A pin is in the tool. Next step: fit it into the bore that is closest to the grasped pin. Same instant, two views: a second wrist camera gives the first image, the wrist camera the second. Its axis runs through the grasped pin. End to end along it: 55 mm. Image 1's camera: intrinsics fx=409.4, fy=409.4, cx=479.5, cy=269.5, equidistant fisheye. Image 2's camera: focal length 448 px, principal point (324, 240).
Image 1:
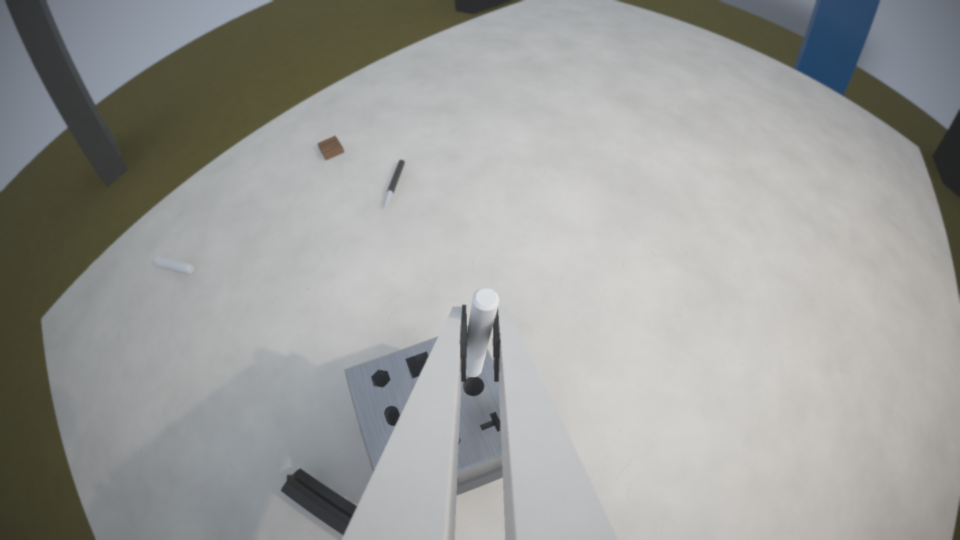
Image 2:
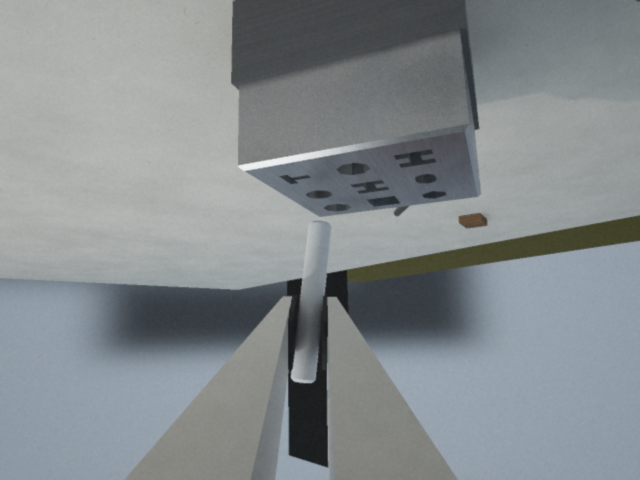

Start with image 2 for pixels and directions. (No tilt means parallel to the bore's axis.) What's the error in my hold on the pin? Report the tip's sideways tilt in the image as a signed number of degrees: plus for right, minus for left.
7.6°

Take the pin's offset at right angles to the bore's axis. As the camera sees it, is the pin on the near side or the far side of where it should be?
the far side

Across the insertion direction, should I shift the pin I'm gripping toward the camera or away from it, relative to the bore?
I should shift it toward the camera.

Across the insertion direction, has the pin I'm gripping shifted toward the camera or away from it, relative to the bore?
It has shifted away from the camera.
